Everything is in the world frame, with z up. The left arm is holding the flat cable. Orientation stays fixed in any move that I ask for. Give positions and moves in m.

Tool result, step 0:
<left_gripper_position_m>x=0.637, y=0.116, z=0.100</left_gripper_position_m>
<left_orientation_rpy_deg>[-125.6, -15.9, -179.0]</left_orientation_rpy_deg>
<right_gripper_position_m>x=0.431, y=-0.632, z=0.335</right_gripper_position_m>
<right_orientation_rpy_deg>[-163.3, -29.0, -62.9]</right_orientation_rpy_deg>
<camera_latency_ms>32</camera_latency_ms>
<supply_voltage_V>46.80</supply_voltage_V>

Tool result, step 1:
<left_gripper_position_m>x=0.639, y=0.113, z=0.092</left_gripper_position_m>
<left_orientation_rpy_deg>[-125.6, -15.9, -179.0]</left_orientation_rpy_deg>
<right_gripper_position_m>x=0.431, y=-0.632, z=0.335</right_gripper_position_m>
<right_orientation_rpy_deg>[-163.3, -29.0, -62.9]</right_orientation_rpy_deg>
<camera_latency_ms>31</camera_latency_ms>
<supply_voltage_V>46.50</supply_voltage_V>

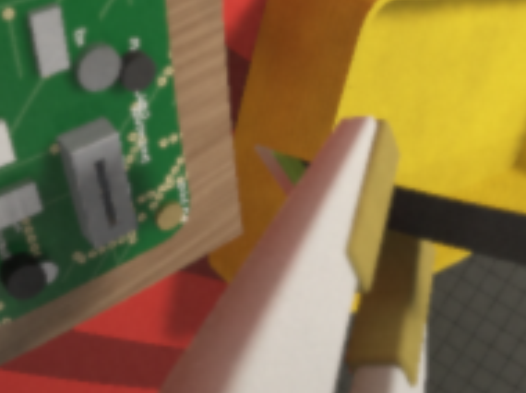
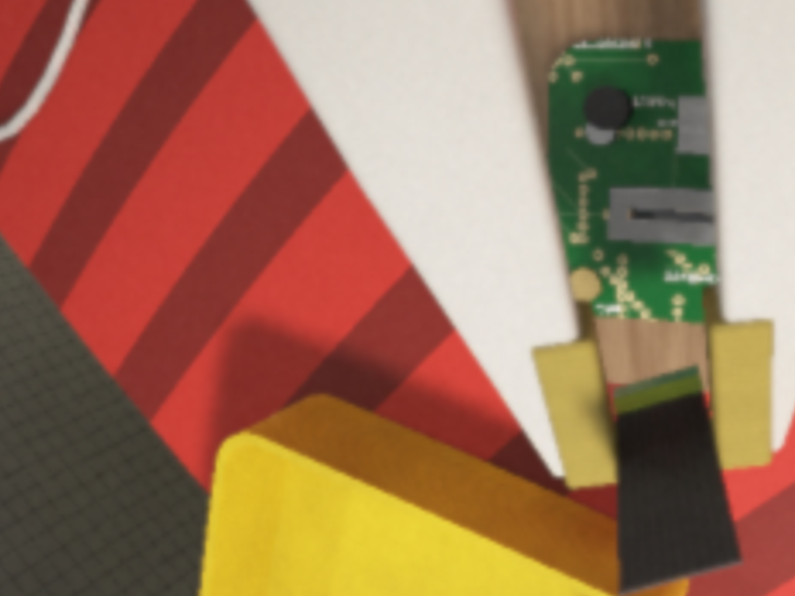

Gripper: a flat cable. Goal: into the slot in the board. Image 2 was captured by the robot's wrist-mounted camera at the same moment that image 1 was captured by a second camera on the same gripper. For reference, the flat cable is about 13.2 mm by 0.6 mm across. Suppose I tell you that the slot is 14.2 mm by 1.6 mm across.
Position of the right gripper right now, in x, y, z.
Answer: x=0.431, y=-0.632, z=0.335
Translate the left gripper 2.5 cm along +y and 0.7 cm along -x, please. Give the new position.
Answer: x=0.632, y=0.138, z=0.092
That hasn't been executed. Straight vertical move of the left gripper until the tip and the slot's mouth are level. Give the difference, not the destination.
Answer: x=0.000, y=0.000, z=-0.014
